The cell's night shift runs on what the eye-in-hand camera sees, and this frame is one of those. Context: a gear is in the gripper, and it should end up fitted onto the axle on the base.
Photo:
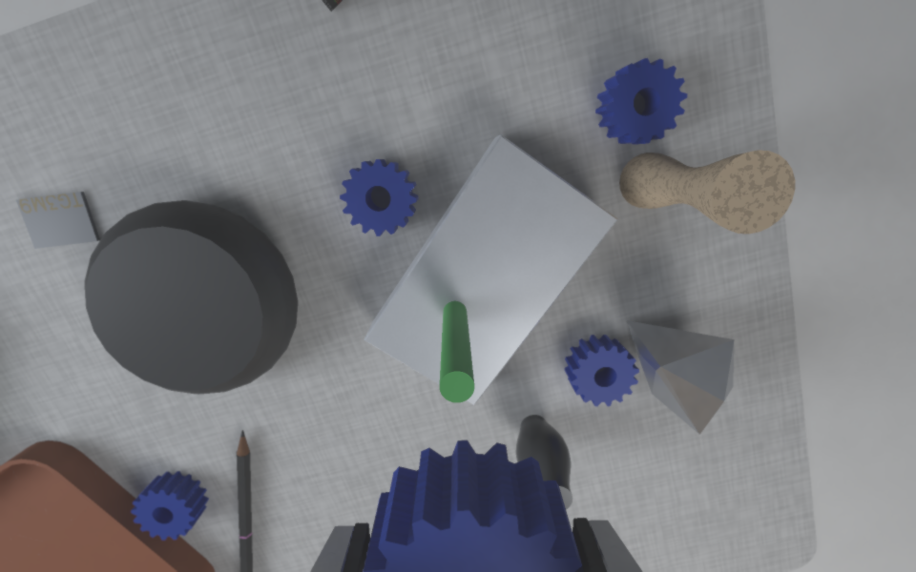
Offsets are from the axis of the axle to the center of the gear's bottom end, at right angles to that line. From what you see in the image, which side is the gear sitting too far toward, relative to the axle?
The right

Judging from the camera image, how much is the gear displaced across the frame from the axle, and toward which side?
2.0 mm toward the right

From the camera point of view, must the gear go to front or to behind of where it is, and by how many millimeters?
To behind, 4.6 mm

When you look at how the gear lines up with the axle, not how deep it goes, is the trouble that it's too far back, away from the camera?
No

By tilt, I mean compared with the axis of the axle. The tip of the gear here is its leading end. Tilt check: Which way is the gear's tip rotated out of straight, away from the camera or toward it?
The tip is rotated 1.9° toward the camera.

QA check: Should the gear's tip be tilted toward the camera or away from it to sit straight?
The tip should be tilted 1.9° away from the camera.
